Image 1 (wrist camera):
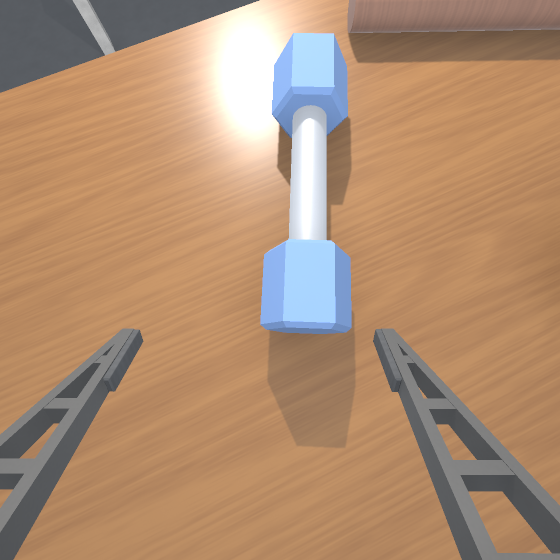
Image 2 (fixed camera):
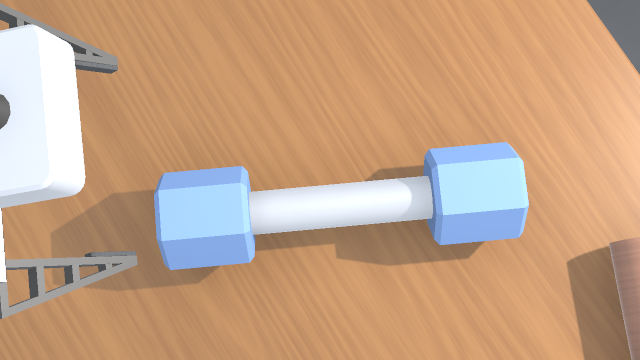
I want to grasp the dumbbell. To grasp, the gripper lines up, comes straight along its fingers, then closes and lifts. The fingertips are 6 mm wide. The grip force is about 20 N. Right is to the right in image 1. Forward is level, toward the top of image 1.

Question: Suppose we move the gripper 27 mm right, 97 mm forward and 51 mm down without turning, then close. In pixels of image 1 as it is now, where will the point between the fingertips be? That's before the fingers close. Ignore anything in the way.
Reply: [309, 183]

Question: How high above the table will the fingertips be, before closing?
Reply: 35 mm

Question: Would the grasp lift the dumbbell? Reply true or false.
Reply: false
